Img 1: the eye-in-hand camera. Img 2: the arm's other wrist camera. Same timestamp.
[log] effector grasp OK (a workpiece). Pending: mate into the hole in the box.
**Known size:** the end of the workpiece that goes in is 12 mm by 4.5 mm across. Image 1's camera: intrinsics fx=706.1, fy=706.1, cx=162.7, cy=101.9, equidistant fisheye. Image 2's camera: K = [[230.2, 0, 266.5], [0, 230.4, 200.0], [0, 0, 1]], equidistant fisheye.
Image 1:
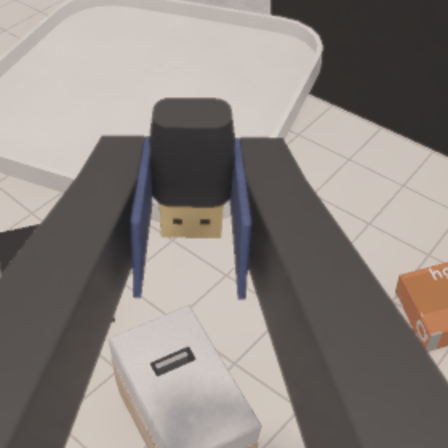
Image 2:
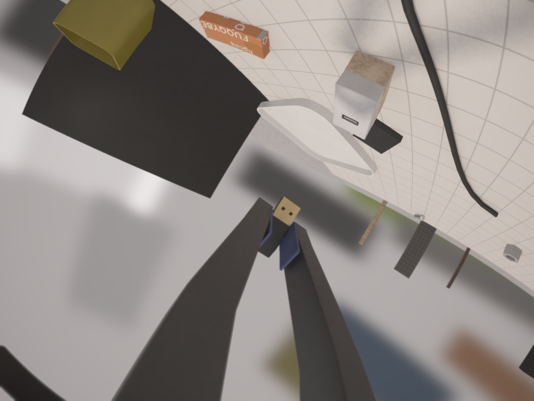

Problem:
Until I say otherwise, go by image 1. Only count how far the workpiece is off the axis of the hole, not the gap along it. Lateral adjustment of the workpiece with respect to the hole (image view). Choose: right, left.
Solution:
Left

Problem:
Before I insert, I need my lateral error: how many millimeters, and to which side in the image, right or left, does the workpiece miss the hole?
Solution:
4 mm, right

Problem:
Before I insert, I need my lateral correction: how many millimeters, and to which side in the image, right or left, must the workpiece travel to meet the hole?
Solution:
4 mm, left

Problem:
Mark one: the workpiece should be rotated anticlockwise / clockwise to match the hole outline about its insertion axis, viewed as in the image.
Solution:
anticlockwise

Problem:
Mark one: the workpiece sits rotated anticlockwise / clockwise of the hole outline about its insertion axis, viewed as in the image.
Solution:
clockwise

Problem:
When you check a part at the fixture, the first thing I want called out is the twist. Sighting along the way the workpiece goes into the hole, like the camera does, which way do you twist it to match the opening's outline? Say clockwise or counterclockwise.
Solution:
counterclockwise

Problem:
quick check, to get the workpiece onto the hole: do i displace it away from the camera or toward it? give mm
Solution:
away from the camera, 3 mm

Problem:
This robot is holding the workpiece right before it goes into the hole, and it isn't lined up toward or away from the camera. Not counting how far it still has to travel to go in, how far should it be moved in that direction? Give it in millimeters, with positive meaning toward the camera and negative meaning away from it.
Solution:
-3 mm
